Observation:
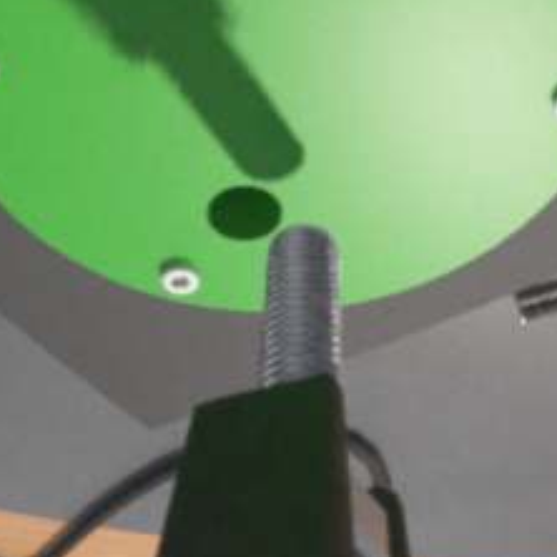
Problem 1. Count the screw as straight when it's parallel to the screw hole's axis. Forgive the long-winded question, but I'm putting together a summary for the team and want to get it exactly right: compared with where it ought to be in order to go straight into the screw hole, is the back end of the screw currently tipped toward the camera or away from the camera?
Toward

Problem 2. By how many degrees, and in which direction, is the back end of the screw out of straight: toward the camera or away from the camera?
7°, toward the camera

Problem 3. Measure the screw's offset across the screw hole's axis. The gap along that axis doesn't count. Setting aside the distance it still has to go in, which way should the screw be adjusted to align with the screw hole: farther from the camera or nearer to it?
Farther

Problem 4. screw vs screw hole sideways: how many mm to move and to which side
8.2 mm, left

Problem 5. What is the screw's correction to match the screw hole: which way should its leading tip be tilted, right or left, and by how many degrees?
Left, 4 degrees

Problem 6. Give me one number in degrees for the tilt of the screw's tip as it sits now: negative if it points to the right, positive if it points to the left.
-4°

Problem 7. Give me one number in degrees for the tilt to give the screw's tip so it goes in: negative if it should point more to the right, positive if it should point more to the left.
+4°
